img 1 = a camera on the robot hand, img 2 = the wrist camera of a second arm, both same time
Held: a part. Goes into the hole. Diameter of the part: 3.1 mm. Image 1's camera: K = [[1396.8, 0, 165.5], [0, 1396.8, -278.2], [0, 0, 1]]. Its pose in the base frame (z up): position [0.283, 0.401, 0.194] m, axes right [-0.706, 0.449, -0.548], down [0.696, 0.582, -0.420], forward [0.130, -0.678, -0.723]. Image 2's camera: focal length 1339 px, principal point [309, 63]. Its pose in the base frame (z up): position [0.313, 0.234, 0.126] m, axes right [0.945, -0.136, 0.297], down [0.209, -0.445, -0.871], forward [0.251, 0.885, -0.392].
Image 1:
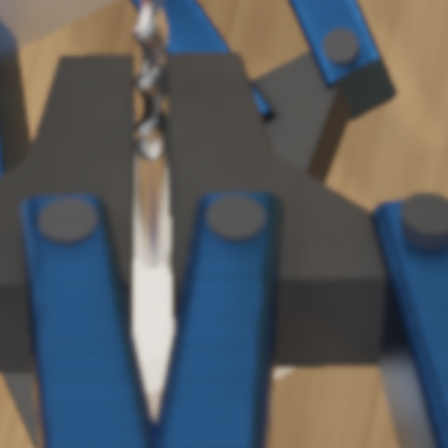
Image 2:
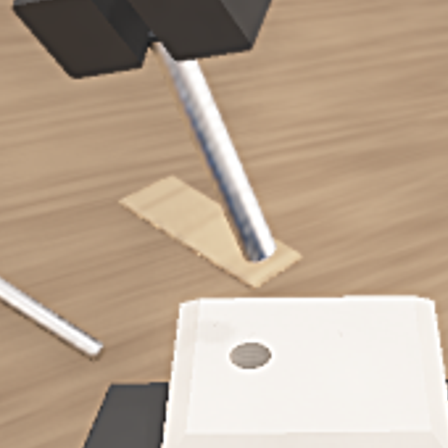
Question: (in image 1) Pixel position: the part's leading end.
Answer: [152, 256]
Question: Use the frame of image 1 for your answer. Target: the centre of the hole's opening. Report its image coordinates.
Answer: [180, 260]
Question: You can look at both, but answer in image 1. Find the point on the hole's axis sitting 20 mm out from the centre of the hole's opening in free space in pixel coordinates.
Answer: [121, 194]
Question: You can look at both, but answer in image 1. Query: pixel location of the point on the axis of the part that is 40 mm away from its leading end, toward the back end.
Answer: [149, 44]
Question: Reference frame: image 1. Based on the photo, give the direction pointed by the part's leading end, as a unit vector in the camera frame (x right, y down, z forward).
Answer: [0.00, 0.72, 0.69]
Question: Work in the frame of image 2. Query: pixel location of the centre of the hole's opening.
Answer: [250, 355]
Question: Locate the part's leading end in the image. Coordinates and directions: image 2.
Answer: [261, 254]
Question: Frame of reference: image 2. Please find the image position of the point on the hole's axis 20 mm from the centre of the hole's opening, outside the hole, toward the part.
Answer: [243, 164]
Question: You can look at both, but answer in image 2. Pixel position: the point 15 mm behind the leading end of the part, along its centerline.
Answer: [199, 113]
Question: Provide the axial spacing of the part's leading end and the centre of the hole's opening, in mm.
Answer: 9.3 mm
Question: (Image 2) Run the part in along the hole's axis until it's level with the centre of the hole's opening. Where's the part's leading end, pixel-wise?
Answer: [263, 338]
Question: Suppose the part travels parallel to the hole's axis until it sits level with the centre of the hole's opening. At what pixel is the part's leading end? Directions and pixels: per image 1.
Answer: [178, 284]
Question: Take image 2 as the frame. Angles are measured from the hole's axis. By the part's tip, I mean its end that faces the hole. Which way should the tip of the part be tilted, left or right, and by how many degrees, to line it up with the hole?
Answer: Left, 19 degrees
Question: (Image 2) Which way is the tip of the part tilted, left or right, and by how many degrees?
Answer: Right, 19 degrees
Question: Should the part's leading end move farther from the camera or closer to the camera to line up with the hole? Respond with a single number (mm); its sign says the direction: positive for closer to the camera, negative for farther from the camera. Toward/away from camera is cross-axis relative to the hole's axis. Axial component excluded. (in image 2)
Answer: 2.3
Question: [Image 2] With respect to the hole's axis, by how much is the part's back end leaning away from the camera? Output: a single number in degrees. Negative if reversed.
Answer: 1
